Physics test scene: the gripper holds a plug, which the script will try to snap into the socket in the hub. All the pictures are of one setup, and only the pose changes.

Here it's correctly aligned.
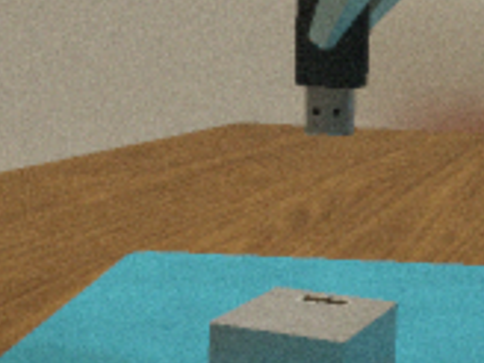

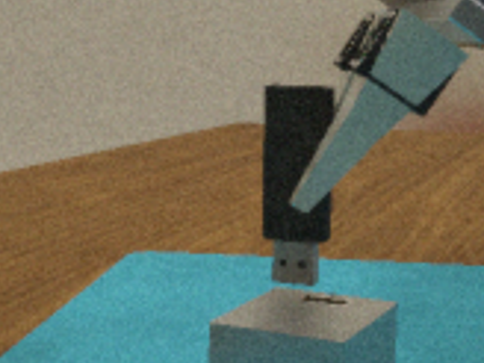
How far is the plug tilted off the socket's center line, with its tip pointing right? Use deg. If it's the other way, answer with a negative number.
0
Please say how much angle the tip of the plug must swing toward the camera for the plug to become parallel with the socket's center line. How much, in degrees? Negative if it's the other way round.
0
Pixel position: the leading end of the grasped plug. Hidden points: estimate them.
(294, 282)
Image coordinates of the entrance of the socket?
(324, 300)
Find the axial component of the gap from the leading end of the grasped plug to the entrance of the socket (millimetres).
3

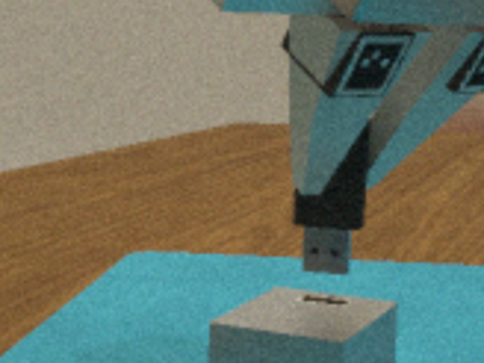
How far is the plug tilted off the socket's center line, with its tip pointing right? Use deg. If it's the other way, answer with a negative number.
-1
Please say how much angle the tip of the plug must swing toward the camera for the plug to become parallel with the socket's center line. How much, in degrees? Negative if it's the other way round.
-5
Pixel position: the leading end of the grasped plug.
(325, 272)
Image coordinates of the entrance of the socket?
(324, 300)
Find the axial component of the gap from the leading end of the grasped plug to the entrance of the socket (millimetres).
8

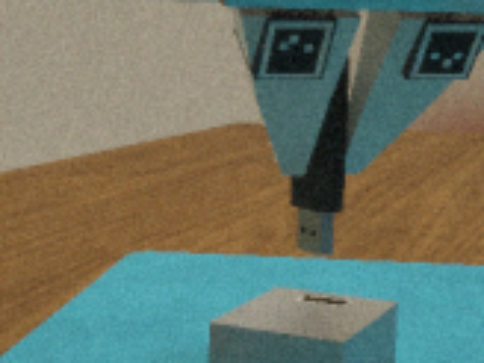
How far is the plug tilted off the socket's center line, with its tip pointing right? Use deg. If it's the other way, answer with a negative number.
-1
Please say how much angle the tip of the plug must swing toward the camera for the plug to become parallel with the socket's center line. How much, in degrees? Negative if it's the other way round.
-1
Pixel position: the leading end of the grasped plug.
(314, 251)
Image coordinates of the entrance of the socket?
(324, 300)
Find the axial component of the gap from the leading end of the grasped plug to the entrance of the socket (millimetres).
11

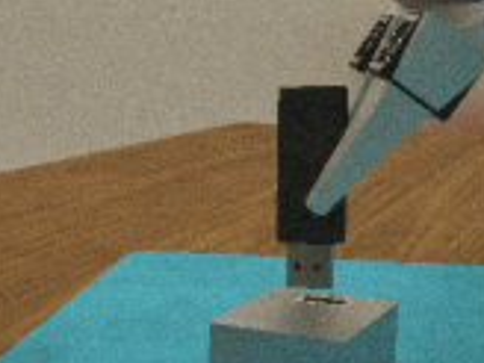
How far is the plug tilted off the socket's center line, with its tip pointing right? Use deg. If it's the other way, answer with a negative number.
1
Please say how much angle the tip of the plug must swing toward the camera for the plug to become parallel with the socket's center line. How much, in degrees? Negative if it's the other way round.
-9
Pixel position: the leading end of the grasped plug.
(309, 288)
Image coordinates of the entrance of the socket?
(324, 300)
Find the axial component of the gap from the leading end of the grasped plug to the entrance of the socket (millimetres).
3

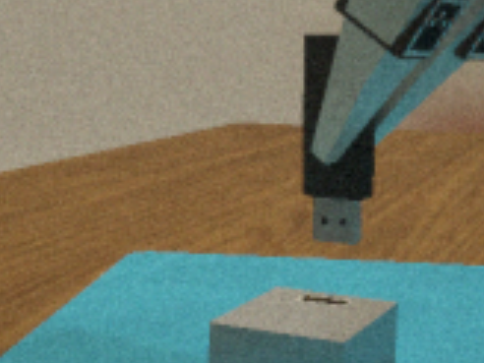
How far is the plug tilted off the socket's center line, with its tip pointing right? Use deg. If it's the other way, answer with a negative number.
1
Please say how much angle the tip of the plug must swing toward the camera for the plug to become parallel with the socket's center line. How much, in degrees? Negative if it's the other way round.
1
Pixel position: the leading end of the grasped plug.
(336, 241)
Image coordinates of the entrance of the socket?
(324, 300)
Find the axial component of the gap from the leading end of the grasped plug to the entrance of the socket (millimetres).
16

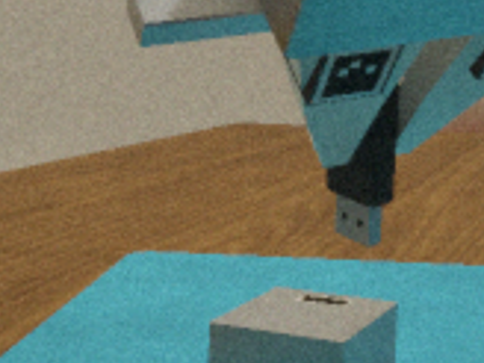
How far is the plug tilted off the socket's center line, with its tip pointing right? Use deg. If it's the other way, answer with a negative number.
0
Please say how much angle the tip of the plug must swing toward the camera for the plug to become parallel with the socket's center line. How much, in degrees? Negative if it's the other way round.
15
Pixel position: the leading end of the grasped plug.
(357, 237)
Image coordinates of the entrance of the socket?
(324, 300)
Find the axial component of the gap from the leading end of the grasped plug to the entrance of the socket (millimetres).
19

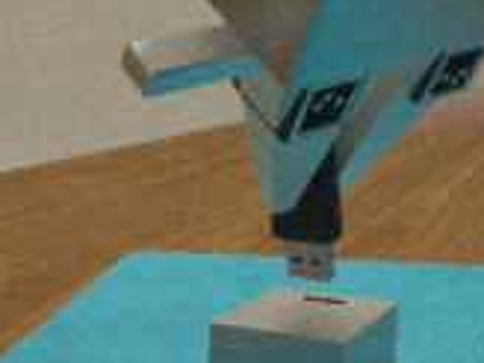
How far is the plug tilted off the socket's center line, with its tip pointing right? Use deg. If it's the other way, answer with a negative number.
7
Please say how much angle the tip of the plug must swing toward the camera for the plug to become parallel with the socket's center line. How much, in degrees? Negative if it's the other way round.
14
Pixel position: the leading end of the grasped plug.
(312, 276)
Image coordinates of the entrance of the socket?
(324, 300)
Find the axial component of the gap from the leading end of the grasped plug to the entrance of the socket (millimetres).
7
